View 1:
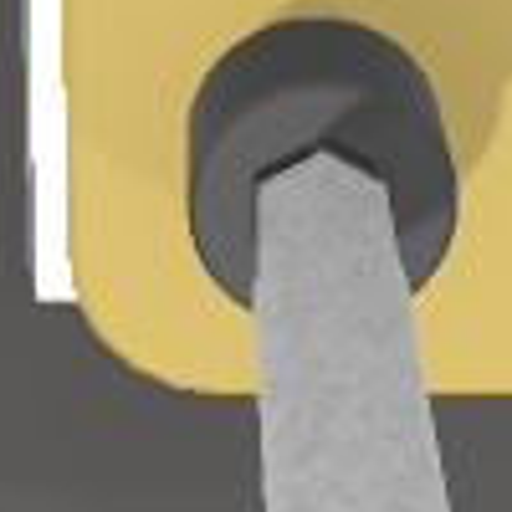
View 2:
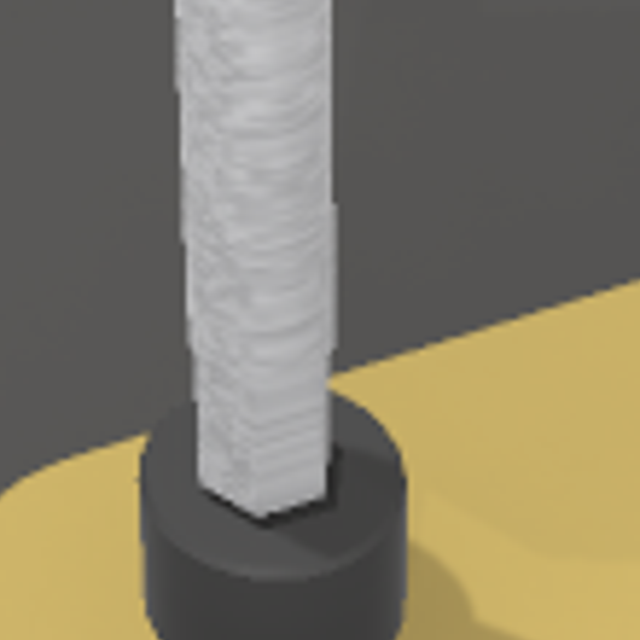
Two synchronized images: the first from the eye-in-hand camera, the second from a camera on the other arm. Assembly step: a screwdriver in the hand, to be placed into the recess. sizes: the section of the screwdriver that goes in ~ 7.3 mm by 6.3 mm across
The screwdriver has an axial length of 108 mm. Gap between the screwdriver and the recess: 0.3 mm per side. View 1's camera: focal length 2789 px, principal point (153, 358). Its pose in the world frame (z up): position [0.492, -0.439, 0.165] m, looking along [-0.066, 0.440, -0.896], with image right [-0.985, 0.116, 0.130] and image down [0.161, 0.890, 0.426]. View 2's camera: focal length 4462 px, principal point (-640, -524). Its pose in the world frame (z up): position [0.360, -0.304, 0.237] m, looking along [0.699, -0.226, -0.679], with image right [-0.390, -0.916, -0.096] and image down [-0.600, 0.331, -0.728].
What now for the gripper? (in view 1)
It's lined up and straight, so push it straight in.
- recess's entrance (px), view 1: (323, 209)
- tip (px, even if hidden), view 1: (320, 215)
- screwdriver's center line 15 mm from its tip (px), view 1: (336, 342)
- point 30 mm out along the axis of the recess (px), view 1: (361, 490)
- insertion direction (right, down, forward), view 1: [0.00, -0.43, 0.90]
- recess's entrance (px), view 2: (271, 470)
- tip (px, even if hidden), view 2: (264, 468)
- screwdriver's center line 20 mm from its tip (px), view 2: (257, 193)
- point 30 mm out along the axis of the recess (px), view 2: (262, 49)
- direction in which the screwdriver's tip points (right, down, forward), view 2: [0.13, 0.81, 0.57]
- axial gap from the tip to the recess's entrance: 0.2 mm
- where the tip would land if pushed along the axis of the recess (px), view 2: (264, 470)
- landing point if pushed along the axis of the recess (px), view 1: (320, 214)
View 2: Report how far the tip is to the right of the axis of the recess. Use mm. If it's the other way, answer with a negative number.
-0.3
